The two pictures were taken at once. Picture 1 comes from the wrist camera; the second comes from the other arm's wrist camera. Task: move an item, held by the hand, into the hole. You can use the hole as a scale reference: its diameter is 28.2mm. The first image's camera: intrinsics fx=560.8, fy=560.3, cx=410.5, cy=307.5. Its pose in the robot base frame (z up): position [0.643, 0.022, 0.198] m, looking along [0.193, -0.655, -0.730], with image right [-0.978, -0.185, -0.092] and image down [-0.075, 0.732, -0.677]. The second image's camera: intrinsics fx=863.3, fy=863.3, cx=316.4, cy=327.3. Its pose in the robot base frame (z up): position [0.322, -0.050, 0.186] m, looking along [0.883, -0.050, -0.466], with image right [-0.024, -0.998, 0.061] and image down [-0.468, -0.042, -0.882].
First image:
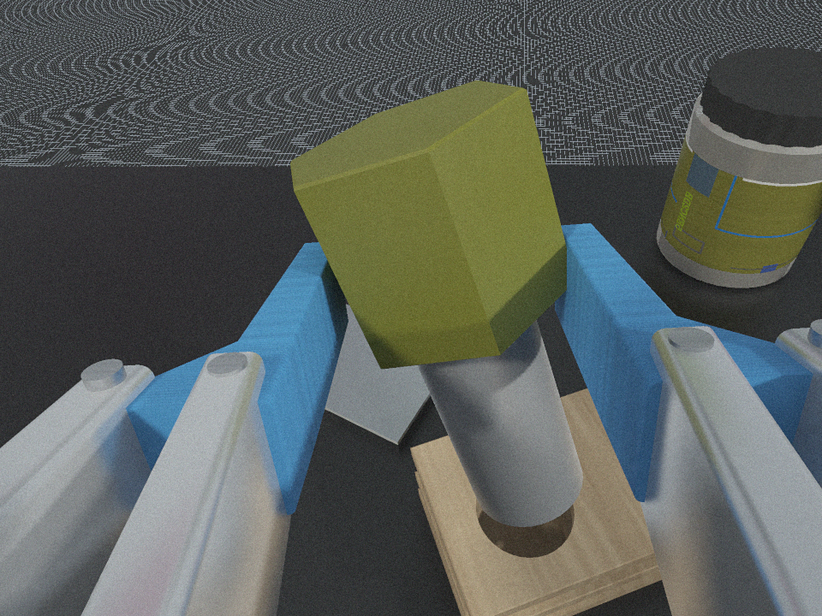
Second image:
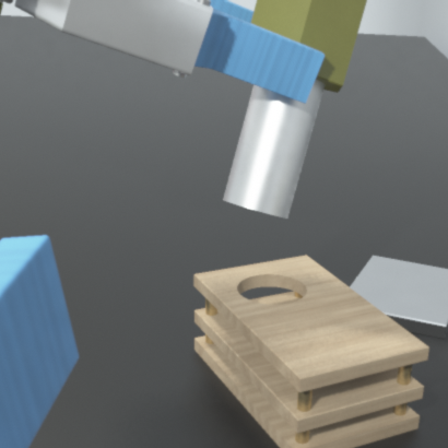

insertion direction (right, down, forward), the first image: [0.09, 0.68, 0.73]
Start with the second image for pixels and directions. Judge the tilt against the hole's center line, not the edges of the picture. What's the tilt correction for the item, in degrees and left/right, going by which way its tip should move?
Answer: 13° right
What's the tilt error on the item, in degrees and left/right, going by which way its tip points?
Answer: 13° left
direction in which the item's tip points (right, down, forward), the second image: [-0.28, 0.95, 0.14]
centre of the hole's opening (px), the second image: (272, 288)
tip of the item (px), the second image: (255, 209)
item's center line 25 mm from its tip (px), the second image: (272, 145)
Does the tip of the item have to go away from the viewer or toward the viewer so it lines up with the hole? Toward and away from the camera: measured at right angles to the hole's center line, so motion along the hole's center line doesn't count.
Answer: toward
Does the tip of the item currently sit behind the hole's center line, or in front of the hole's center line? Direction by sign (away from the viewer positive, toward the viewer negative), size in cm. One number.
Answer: 0.1
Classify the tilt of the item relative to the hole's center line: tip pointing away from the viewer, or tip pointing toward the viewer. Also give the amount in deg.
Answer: 18 deg toward
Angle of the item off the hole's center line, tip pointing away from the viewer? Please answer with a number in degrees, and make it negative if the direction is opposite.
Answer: -18
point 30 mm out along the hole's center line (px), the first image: (531, 458)
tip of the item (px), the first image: (527, 480)
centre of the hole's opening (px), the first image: (524, 507)
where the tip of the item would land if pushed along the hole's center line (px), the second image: (253, 287)
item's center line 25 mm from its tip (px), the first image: (498, 403)
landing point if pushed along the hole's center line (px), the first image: (520, 533)
